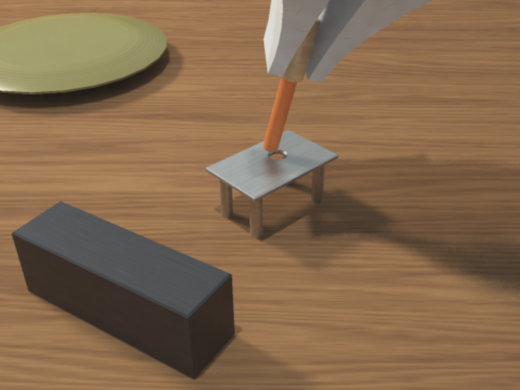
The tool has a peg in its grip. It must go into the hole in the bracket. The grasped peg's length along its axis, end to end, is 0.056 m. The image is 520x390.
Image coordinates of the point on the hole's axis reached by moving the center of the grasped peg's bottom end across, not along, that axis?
(277, 150)
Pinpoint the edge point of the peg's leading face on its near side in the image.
(269, 152)
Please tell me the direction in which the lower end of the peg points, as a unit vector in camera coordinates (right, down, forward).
[-0.24, 0.82, 0.52]
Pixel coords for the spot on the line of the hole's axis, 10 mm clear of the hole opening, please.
(277, 133)
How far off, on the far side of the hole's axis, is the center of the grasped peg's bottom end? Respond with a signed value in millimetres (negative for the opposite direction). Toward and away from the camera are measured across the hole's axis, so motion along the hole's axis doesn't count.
1
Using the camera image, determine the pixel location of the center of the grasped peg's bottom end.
(269, 149)
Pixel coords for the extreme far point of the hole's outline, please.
(277, 150)
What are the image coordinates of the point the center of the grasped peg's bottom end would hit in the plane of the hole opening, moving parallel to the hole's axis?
(269, 153)
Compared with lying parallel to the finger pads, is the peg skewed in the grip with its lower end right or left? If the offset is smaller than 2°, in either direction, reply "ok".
ok
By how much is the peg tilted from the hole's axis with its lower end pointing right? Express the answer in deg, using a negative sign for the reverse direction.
-14
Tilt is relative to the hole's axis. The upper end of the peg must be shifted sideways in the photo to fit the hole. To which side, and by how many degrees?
Left, 14°
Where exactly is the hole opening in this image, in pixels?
(277, 154)
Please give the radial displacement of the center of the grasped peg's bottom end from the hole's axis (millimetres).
3 mm
